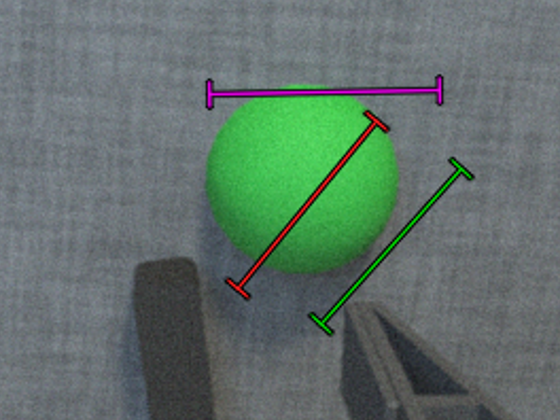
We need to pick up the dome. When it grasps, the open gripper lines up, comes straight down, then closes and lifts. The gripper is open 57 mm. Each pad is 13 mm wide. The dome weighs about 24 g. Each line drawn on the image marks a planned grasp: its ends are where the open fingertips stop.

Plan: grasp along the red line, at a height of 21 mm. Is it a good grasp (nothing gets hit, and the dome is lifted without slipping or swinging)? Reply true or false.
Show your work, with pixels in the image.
Open fingertips: (237, 288) and (376, 121)
Way in: clear.
The fingers overlap it by 6 mm from their tips.
They meet a corner or a slope.
That's too steep for friction to hold.
Answer: false
